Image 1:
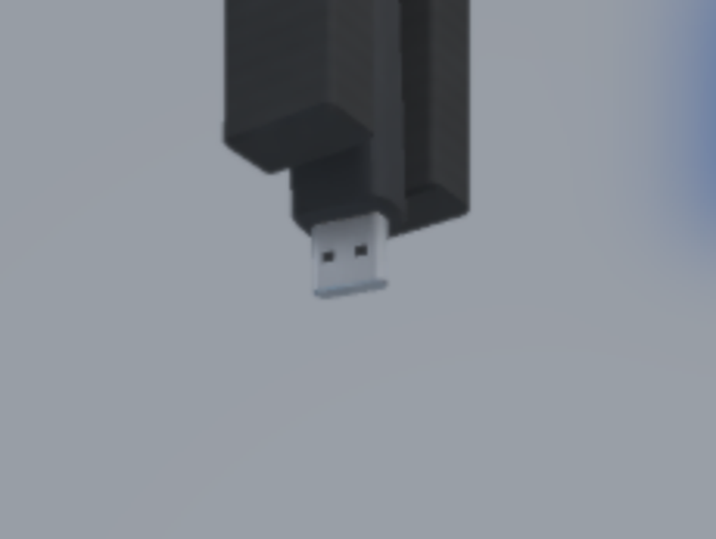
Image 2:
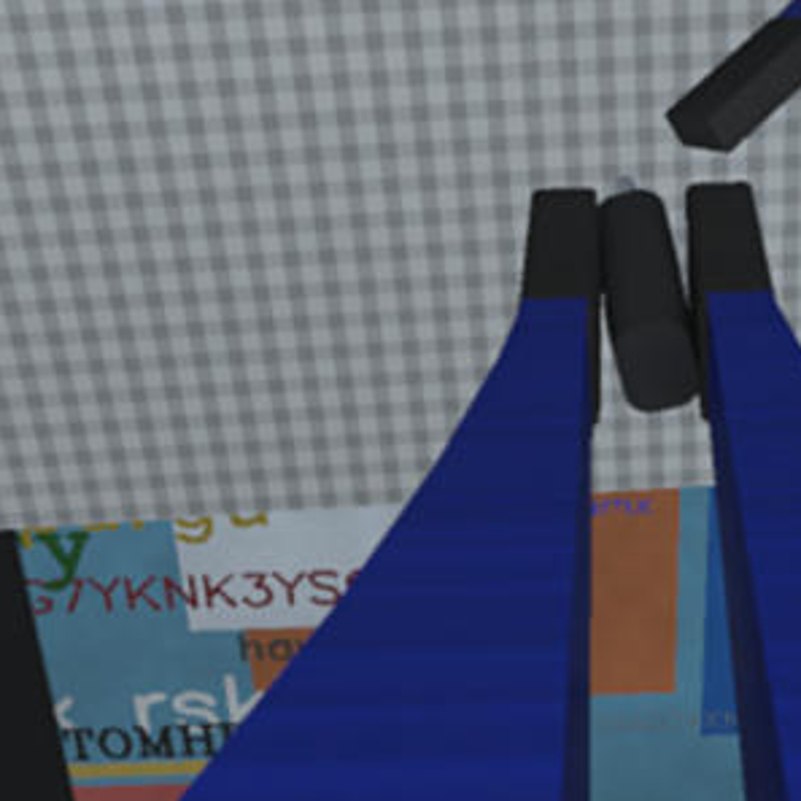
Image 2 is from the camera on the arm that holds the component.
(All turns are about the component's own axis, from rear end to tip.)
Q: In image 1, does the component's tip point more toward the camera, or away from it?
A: Toward
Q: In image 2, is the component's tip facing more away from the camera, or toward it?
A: Away
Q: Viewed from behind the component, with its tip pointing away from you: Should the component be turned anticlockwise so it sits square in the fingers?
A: No
